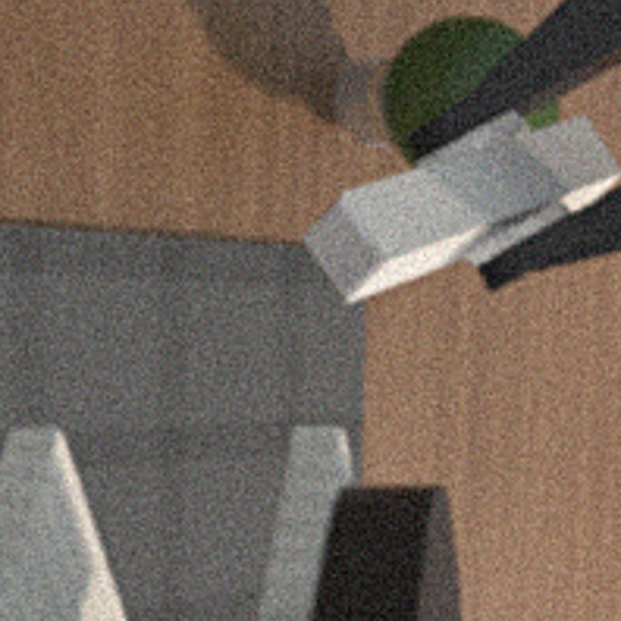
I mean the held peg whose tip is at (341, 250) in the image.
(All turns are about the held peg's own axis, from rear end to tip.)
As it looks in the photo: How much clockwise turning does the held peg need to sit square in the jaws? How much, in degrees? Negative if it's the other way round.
9
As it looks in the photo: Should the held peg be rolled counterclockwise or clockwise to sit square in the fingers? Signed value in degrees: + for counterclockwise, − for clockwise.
-9
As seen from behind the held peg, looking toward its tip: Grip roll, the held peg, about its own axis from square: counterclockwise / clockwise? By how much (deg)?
9° clockwise
